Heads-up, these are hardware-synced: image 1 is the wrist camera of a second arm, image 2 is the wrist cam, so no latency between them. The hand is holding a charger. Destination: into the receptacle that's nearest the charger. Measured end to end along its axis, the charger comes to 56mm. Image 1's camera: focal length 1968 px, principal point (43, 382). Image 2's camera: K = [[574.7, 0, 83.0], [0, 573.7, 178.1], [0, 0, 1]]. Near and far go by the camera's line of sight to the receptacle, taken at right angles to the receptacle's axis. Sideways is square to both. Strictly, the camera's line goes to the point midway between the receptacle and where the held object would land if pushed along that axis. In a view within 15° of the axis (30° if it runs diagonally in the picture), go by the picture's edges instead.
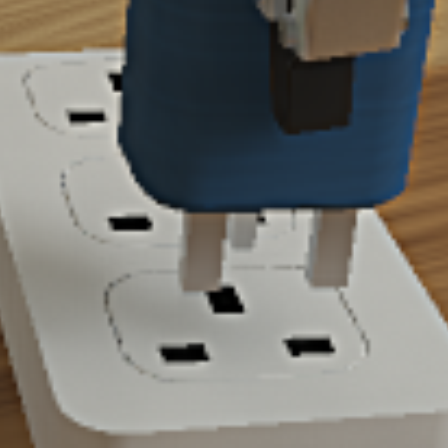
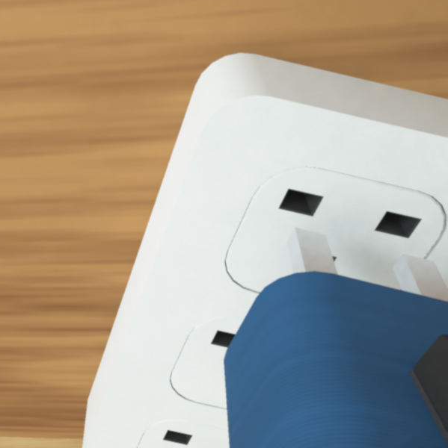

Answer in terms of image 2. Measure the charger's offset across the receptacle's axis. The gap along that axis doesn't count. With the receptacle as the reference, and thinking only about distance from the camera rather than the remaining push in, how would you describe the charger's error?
Closer to the camera than the target
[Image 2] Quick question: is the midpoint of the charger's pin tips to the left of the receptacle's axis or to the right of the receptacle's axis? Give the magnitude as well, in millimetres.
1.2 mm left
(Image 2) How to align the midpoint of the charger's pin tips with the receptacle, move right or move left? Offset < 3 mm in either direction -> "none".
none
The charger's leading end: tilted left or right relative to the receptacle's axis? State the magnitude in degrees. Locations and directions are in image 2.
3° right
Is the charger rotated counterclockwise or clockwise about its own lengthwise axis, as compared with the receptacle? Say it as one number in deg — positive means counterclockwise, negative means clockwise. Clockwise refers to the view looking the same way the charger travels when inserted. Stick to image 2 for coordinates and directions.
0
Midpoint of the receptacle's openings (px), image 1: (233, 321)
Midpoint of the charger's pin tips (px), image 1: (247, 260)
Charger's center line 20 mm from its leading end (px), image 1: (260, 153)
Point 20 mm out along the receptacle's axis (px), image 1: (243, 219)
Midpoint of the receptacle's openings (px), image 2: (330, 245)
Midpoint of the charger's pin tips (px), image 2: (337, 281)
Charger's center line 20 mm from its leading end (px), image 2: (360, 360)
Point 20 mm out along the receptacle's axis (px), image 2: (355, 310)
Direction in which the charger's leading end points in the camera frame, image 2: [0.14, -0.58, 0.80]
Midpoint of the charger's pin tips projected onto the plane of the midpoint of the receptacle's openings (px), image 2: (323, 244)
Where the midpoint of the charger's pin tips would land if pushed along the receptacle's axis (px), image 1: (242, 320)
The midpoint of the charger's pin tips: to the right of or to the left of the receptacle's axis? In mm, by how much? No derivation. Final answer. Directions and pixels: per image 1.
1.4 mm right
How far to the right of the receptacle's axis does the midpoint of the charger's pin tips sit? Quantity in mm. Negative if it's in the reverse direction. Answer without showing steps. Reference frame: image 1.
1.4
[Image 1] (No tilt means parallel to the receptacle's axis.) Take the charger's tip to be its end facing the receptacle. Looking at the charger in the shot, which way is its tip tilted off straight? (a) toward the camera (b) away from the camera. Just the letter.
a
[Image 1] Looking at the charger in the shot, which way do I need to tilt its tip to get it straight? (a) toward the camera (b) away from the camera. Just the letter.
b
